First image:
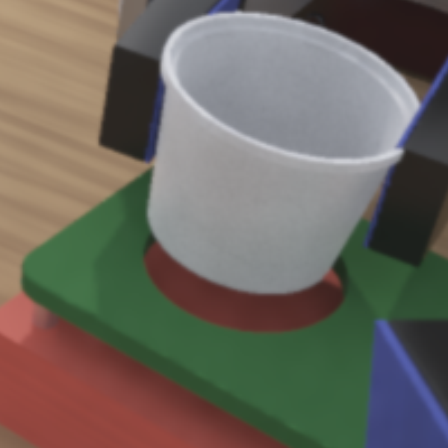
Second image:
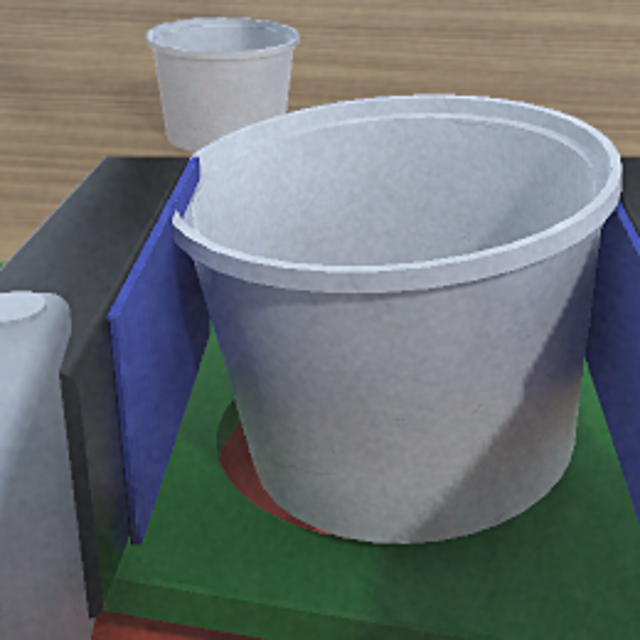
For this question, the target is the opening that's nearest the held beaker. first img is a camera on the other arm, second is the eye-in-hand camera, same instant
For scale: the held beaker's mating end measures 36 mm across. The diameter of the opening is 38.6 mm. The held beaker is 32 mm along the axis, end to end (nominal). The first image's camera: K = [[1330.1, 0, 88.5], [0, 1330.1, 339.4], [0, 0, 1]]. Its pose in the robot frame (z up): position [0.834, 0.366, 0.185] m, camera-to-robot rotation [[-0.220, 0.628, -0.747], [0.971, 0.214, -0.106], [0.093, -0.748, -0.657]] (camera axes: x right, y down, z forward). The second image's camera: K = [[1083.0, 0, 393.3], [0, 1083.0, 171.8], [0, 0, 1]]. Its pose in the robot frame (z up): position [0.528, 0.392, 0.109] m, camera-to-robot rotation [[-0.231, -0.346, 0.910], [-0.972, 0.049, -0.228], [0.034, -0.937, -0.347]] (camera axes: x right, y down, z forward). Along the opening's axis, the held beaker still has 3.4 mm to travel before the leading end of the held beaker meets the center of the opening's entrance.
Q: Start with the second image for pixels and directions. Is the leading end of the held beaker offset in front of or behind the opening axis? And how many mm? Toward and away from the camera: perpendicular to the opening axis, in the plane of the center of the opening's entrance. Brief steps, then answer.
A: The second image: lower end at (413, 432), opening at (380, 432)
The first image: lower end at (241, 229), opening at (246, 264)
Let g be the gap along the axis, d the offset away from the second image's camera, and s the offset to the right in the second image
s ≈ 3.7 mm
In the second image it looks 0.1 mm out along the axis: 0.83 g + 0.56 d - 0.01 s = 0.1
In the first image it looks 6.2 mm out along the axis: 0.8 g - 0.58 d + 0.16 s = 6.2
Solving: g = 3.5 mm, d = -4.9 mm
Answer: 4.9 mm in front

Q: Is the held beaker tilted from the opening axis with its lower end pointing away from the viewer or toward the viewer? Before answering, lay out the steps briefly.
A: If it were straight, the held beaker would be seen about 56° from end-on
It's seen about 54° from end-on
Its tail end leans 56 - 54 = 2° toward the viewer, so its lower end points away from the viewer
Answer: Away

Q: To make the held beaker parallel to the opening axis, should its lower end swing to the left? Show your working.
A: Lower end at (413, 432)
30 mm back along its center line: (393, 188)
If it were straight, that would be at (424, 184)
The difference has a component of 31.7 px to the left
At about 9.73 px/mm, that's 31.7 / 9.73 = 3.3 mm
Its tail end leans asin(3.3 / 30) = 6° that way, so its lower end points to the right
Answer: Yes

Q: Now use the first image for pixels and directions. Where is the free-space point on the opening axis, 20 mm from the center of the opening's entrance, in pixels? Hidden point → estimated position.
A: (265, 175)

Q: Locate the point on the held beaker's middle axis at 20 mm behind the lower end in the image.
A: (272, 142)

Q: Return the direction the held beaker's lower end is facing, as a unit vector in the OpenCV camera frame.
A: [-0.20, 0.72, 0.66]

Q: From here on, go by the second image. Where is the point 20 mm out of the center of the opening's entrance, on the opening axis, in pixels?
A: (386, 279)

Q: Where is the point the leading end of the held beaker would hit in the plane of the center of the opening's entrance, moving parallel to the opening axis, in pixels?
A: (411, 458)

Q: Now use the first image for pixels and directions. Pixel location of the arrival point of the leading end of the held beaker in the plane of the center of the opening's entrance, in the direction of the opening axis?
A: (238, 244)

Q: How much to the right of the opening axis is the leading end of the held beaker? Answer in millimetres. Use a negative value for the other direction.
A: -2.3
